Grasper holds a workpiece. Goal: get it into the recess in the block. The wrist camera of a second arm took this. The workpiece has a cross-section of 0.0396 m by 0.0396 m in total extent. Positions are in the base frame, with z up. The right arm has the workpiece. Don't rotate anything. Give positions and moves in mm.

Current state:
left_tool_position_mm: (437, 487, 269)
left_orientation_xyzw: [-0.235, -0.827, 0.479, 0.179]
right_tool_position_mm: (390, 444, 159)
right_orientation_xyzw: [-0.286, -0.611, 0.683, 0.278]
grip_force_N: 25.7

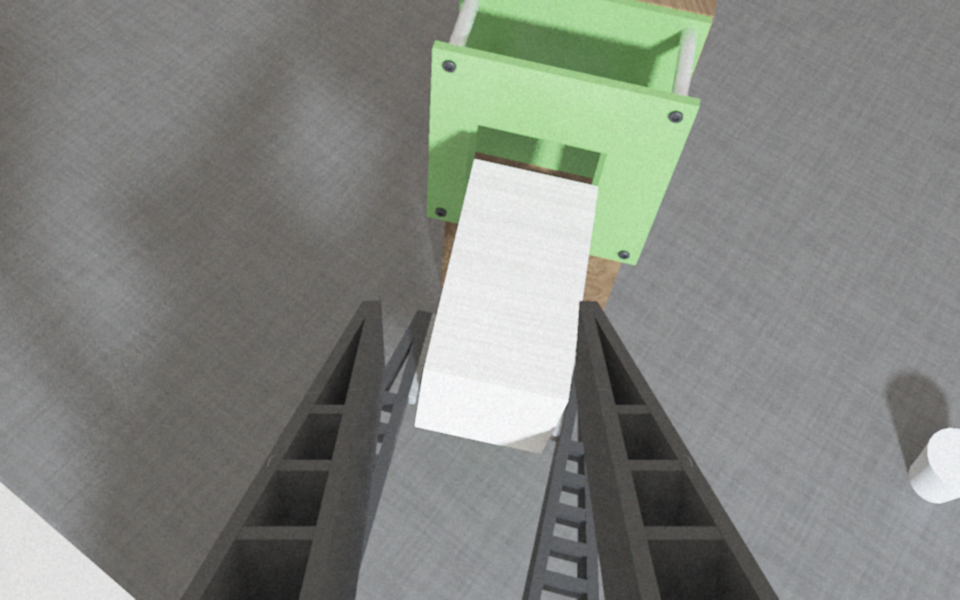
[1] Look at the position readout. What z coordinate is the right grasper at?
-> 159 mm

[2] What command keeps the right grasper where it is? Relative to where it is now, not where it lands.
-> (0, 0, 0)
